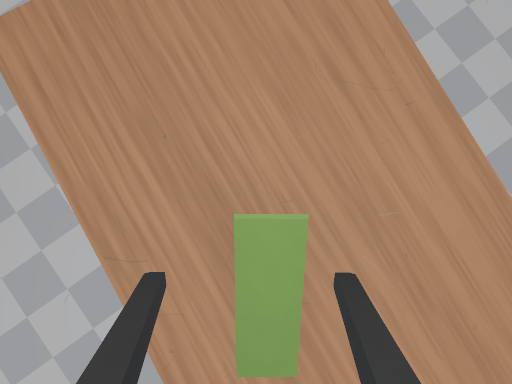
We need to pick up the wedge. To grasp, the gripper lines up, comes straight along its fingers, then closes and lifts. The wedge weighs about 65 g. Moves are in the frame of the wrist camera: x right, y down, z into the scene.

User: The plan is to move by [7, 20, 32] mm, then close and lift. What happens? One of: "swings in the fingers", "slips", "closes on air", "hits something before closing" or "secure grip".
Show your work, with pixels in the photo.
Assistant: Open fingertips: [197, 305] and [333, 306]
Their height above the table: 36 mm
Way in: clear.
Between the pads: nothing. They close 7 mm short of it.
Answer: closes on air
